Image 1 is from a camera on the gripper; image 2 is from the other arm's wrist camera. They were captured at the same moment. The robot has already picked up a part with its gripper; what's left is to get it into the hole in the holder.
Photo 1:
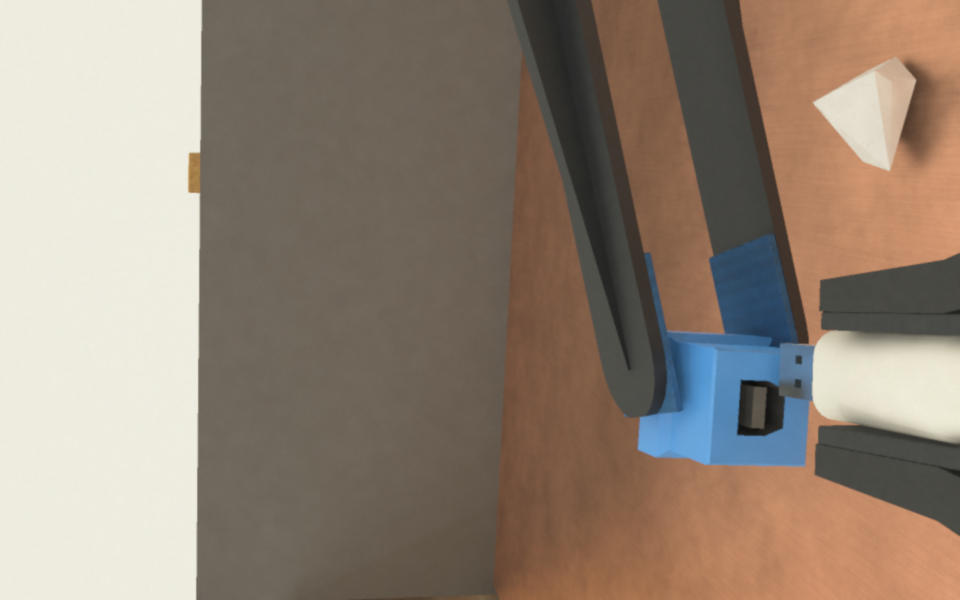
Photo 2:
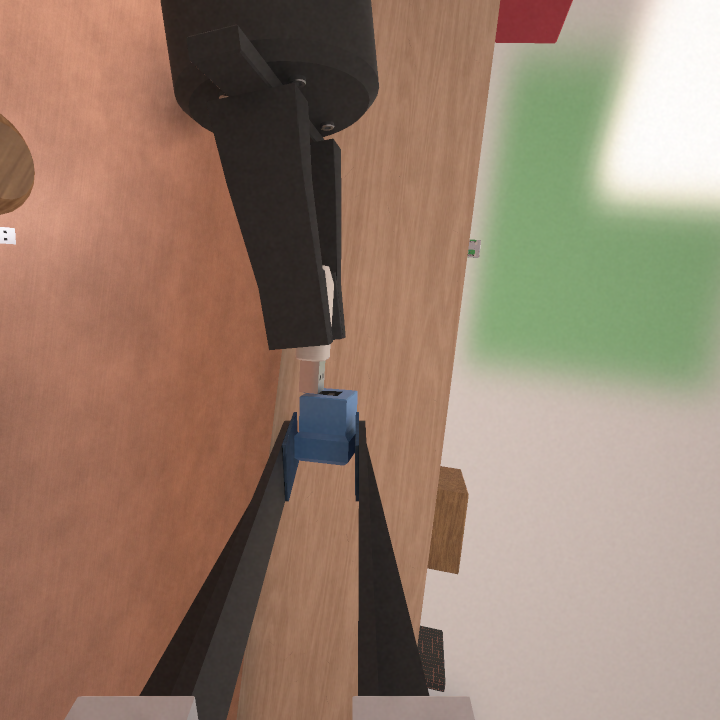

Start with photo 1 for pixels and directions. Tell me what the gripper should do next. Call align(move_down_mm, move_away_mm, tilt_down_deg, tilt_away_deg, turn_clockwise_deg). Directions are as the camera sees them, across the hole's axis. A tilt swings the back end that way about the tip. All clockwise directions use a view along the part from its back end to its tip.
align(7.1, -4.4, 1, 2, 1)
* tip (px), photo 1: [800, 369]
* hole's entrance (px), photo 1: [761, 408]
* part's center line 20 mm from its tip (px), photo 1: [879, 379]
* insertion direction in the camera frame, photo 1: [-0.26, -0.03, 0.97]
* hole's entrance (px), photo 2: [329, 393]
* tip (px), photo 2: [310, 391]
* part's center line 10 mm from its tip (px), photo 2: [312, 363]
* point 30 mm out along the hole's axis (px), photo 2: [332, 312]
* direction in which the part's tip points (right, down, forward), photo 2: [-0.07, 0.98, 0.16]
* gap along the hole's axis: 0.0014 m
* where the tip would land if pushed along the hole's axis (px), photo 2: [310, 395]
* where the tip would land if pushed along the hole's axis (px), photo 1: [795, 368]
